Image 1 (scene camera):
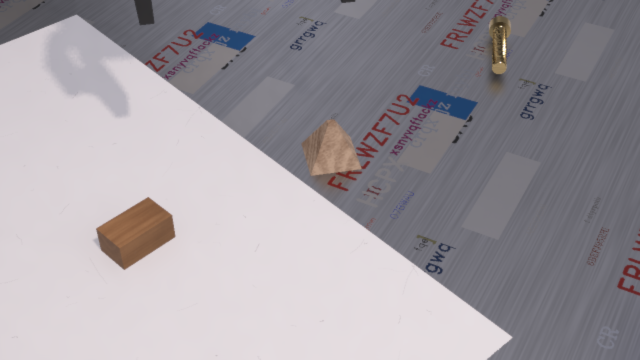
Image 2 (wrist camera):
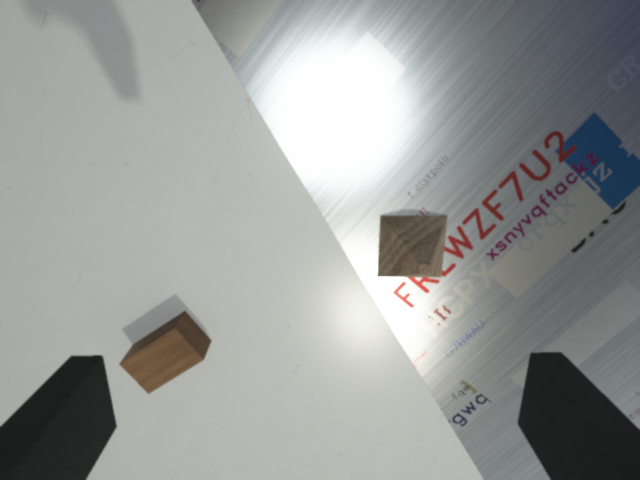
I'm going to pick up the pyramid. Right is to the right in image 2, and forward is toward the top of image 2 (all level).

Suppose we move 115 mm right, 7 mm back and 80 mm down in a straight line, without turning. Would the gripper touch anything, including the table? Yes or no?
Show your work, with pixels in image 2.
Path of the gripper's tip: (317, 391) to (592, 277)
Height above the table: 110 mm to 30 mm
Nothing is in the way.
Answer: No
